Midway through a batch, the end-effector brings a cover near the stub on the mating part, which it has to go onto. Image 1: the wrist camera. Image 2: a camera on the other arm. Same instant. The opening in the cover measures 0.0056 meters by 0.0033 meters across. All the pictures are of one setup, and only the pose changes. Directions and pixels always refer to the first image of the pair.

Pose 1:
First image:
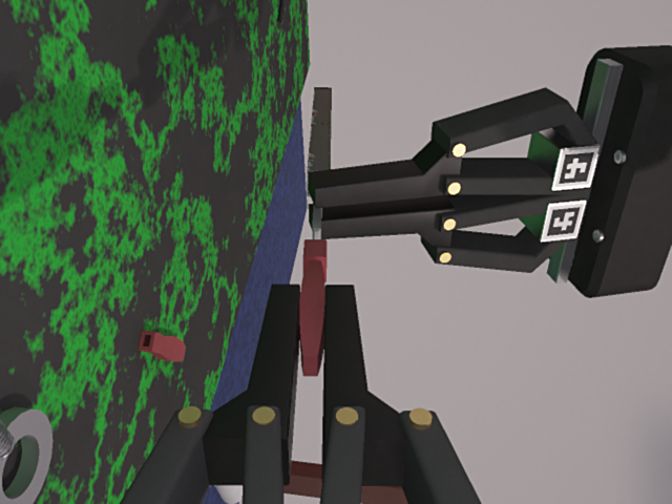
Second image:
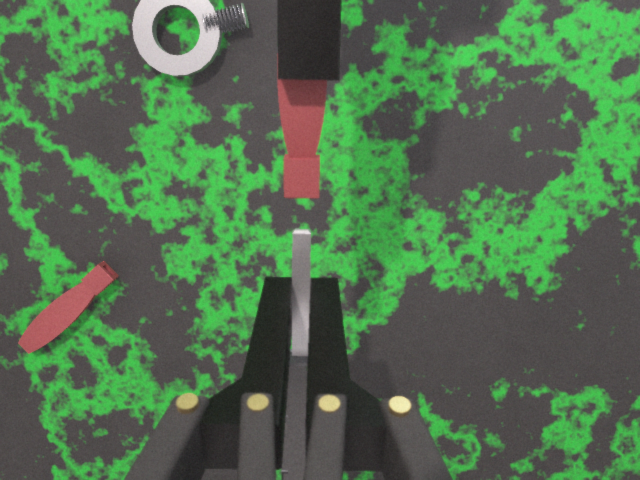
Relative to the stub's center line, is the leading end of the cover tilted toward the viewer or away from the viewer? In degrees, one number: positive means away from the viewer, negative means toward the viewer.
0

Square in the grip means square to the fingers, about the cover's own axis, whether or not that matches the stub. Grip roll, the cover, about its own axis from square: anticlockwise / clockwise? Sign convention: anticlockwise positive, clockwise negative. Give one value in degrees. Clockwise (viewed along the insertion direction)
0

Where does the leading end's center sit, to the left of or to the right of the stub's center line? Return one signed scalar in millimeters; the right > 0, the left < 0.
0.0

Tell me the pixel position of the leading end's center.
[315, 251]

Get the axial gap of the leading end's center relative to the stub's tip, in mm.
9.9

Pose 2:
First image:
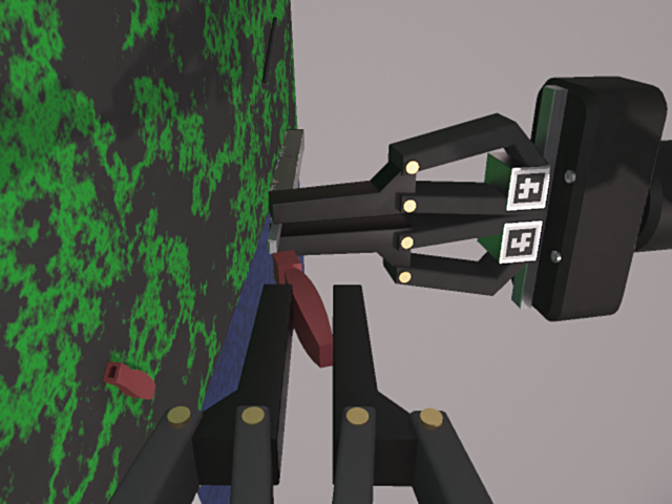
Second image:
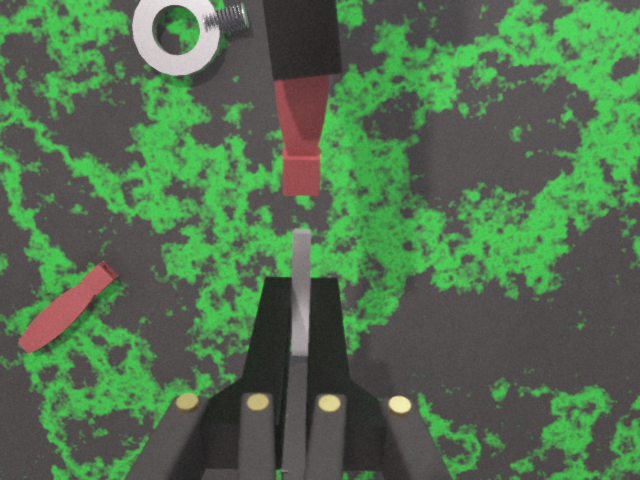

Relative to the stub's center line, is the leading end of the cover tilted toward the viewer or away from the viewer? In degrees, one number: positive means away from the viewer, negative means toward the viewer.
3

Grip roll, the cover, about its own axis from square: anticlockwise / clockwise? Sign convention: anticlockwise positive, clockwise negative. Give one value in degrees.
2

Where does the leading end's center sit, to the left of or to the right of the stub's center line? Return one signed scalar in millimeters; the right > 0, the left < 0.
5.0

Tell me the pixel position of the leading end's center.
[284, 264]

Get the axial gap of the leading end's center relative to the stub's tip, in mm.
12.8

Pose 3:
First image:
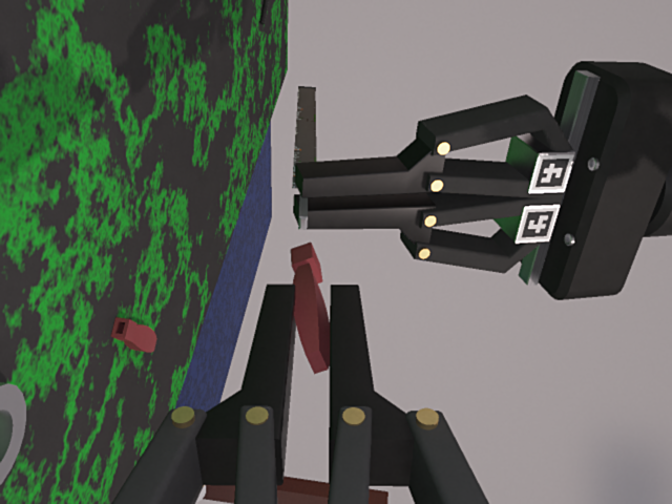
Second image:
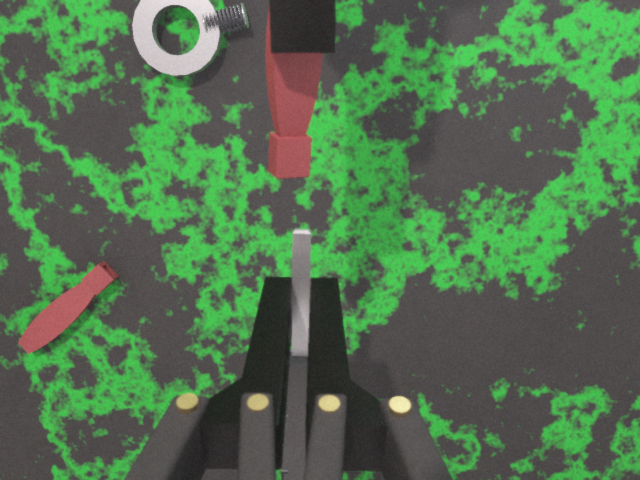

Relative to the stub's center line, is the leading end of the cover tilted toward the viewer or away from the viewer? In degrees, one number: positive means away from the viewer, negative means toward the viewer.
2

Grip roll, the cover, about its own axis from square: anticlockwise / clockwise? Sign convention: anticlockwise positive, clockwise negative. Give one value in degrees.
19

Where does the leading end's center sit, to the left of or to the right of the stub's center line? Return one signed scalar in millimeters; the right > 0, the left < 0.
1.1

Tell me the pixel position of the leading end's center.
[305, 256]

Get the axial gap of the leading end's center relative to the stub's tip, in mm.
16.0

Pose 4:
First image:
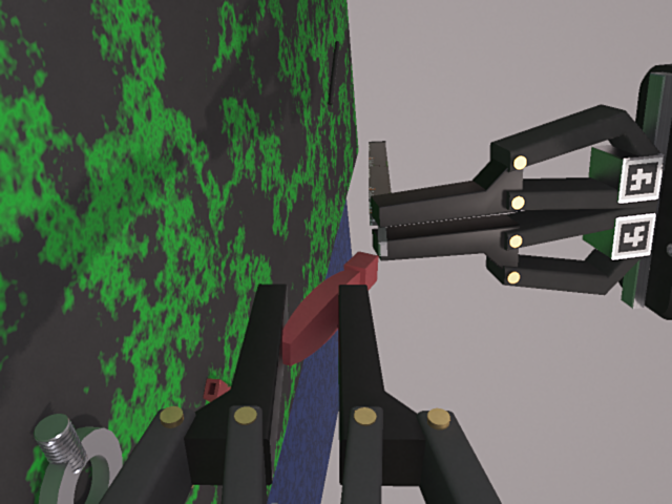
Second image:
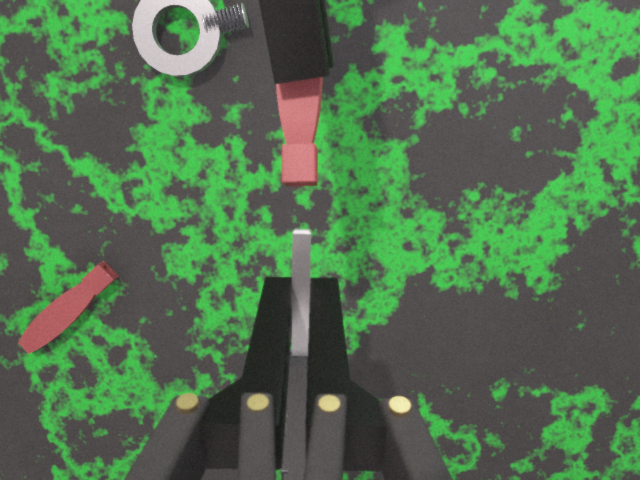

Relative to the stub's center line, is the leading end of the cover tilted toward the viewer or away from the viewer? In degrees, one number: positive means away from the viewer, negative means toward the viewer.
-2

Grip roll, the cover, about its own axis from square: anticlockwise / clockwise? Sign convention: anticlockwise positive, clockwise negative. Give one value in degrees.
-1

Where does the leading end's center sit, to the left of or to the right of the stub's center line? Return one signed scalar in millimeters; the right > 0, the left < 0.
-5.2

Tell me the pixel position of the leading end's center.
[367, 266]

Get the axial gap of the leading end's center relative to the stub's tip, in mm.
11.7

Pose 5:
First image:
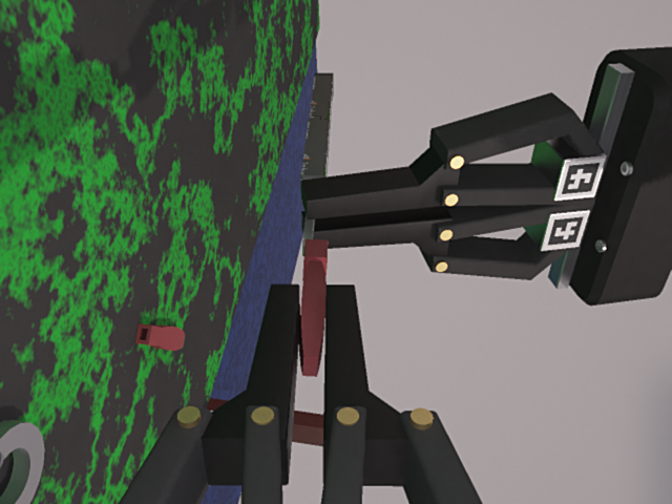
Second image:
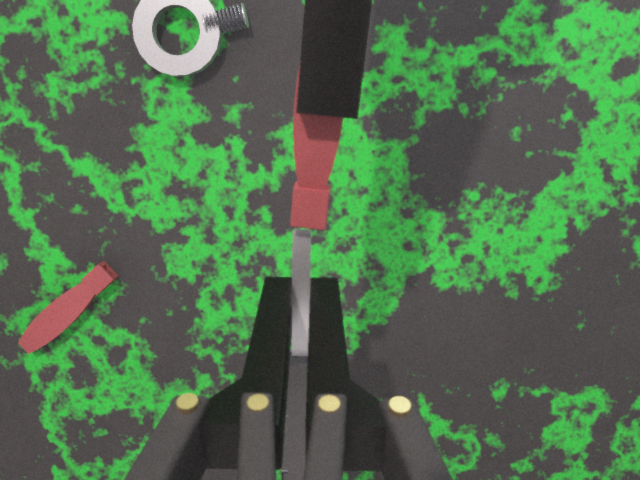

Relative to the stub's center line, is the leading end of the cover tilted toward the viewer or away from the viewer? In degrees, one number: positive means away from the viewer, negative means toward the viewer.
5

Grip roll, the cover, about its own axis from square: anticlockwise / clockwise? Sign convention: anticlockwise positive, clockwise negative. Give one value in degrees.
-4

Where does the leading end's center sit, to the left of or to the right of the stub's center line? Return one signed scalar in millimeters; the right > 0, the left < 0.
3.0

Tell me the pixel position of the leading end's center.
[315, 251]

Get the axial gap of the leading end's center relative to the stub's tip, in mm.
2.5

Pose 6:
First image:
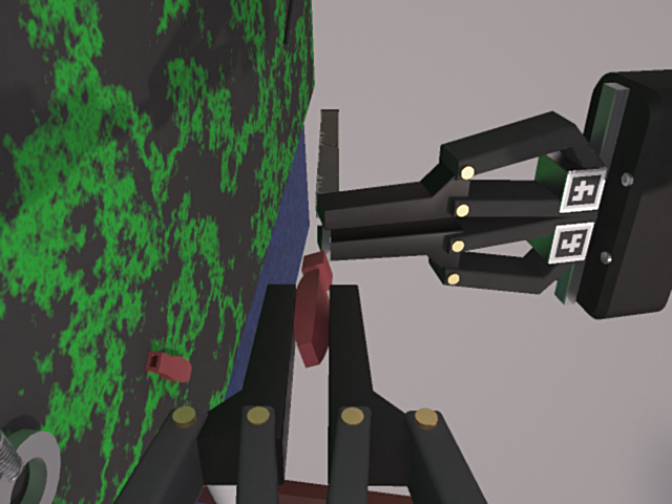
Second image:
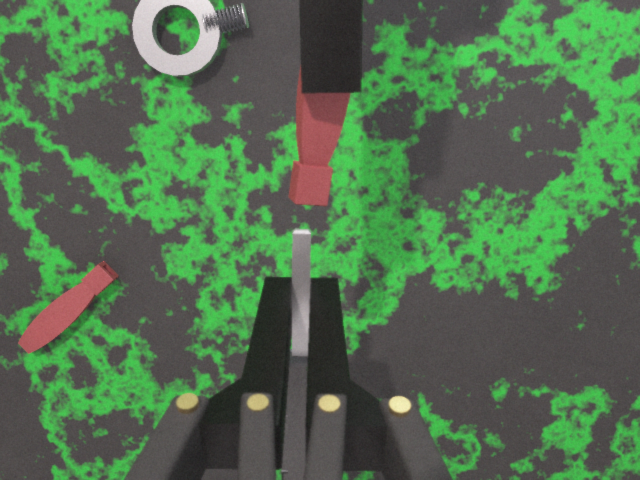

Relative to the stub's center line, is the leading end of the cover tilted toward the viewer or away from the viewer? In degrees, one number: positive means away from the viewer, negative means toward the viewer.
7

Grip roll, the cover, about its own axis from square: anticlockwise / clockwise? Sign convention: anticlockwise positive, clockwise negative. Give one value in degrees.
18

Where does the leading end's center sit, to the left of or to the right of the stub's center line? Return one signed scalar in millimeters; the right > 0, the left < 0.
-2.5

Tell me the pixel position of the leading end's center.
[318, 265]

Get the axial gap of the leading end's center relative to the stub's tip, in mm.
7.4
